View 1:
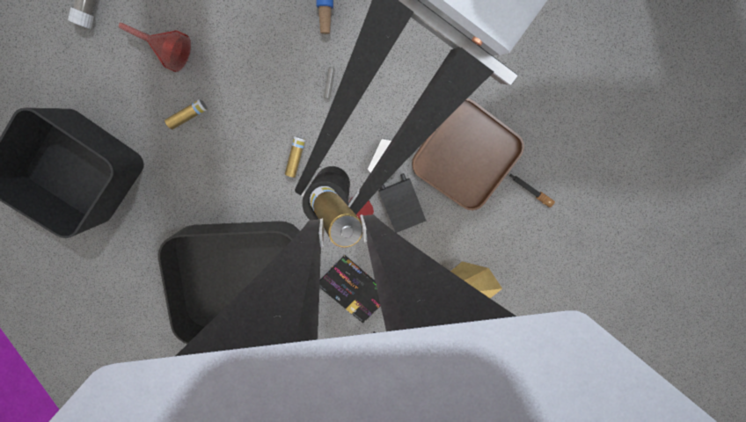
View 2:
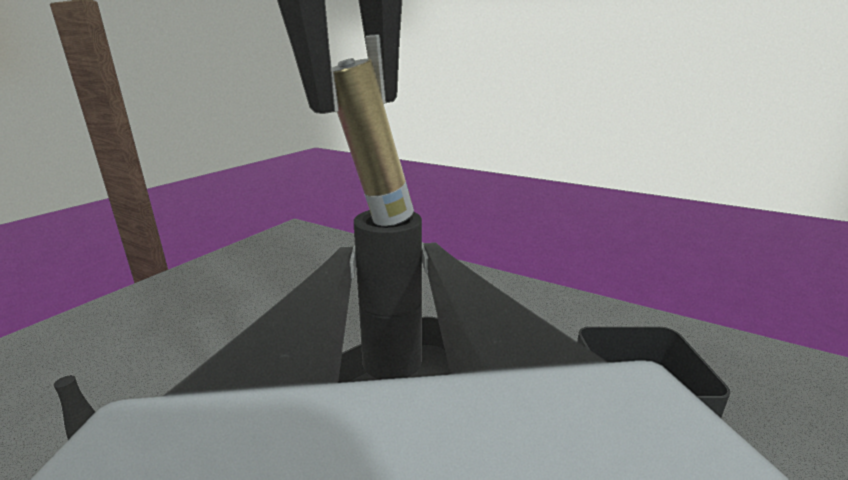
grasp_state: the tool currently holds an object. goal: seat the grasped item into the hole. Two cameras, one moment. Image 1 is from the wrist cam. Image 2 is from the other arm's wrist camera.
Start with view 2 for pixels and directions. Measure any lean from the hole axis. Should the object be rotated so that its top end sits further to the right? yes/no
yes
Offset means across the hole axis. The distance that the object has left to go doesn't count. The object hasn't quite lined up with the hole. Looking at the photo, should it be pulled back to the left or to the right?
It should be pulled back to the left.
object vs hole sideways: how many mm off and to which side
2 mm, right
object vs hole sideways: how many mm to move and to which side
2 mm, left
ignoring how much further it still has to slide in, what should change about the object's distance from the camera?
make it farther
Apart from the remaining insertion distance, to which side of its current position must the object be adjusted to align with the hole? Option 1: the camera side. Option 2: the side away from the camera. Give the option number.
2
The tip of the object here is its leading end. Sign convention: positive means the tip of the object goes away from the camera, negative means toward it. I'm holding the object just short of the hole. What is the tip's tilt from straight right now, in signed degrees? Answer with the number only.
6
